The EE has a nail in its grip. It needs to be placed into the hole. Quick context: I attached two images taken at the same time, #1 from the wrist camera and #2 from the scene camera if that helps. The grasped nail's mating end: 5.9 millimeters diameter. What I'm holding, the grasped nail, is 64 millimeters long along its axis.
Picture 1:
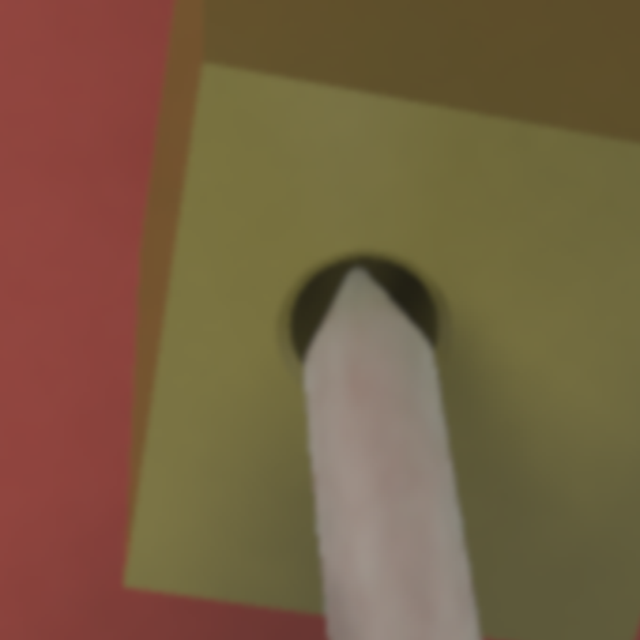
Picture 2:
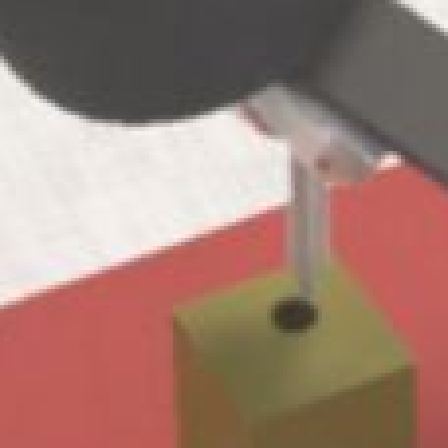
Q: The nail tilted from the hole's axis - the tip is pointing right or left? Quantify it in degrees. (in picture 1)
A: 1 degree left
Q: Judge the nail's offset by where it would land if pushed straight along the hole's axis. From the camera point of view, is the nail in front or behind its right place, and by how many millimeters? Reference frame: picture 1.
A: In front, 3.0 mm
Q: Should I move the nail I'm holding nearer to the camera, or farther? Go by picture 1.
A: I should move it farther.
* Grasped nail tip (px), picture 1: (357, 277)
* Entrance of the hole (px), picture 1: (364, 333)
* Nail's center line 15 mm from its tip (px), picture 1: (379, 445)
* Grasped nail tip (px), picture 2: (308, 302)
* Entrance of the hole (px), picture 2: (294, 313)
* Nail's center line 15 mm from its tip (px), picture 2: (308, 231)
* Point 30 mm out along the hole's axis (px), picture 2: (291, 165)
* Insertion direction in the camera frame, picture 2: [0.02, 0.83, 0.55]
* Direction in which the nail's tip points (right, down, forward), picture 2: [0.01, 0.82, 0.57]
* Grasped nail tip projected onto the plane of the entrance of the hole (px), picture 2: (308, 303)
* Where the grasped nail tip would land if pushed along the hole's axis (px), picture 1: (357, 275)
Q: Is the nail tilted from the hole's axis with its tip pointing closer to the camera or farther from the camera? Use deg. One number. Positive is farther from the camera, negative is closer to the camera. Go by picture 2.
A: 1
